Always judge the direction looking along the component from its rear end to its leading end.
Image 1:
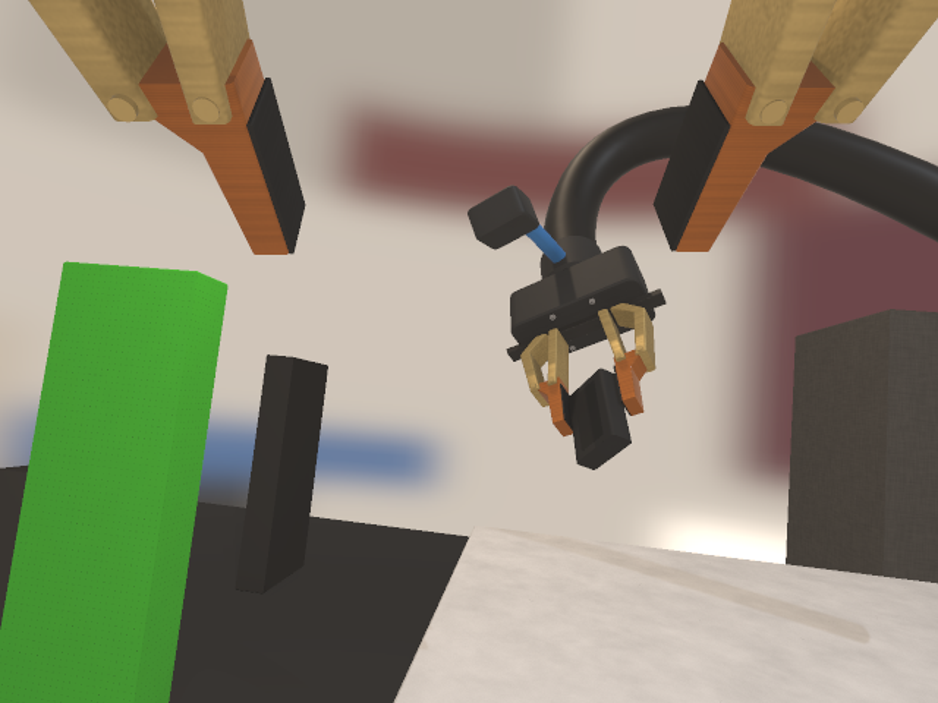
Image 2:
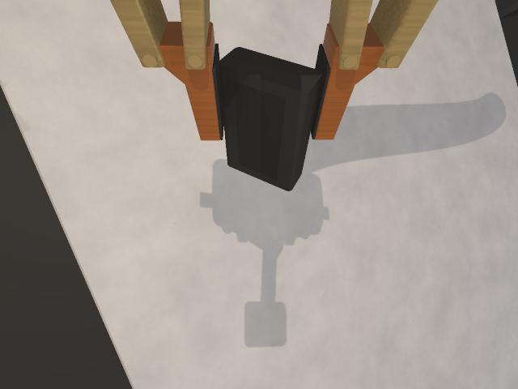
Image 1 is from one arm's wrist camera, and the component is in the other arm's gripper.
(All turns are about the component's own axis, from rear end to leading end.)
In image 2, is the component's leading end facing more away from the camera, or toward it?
Away
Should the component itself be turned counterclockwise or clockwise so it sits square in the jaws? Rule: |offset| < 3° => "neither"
Counterclockwise
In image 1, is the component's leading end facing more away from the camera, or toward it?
Toward
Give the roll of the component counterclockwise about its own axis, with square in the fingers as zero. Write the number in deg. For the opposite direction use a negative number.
-30
